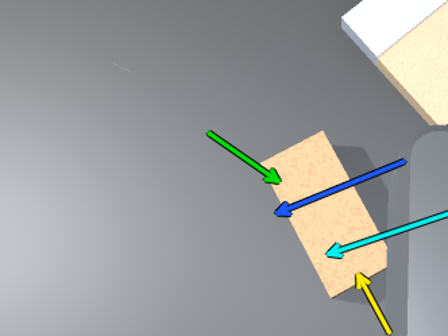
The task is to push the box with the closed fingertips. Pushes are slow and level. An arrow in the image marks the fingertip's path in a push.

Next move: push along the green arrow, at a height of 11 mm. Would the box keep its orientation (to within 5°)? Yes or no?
Yes
